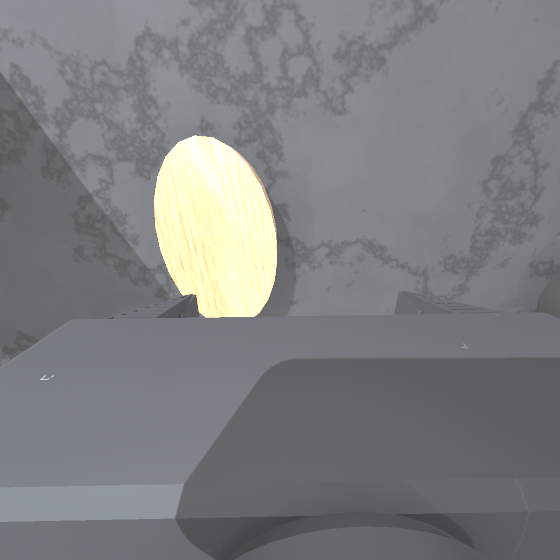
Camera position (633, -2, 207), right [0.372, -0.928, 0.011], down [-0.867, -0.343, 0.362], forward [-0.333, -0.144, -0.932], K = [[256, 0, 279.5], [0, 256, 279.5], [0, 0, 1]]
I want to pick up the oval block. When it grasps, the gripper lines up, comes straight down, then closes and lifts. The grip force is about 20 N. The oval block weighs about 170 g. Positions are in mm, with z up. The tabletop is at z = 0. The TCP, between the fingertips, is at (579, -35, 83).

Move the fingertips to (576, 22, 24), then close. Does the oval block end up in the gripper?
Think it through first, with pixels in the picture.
Open fingertips: (142, 245) and (290, 243)
Their height above the table: 24 mm
Way in: clear.
The fingers overlap it by 10 mm from their tips.
Width at the pads: 79 mm
Once gripped, the pads press on it head-on.
Weight: about 170 g
Center of mass: (222, 238), 4 mm horizontally from the middle of where it's gripped
The pads can hold that.
Answer: Yes.

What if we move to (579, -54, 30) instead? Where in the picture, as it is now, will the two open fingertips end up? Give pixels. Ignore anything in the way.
(243, 281) and (387, 279)

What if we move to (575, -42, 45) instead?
(222, 289) and (378, 286)

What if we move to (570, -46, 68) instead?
(218, 312) and (393, 309)

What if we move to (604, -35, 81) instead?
(212, 262) and (419, 259)

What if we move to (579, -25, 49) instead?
(197, 276) and (360, 274)

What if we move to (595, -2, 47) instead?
(170, 241) and (339, 239)

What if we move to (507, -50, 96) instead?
(183, 424) and (363, 421)

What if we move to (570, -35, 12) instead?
(220, 274) and (352, 272)
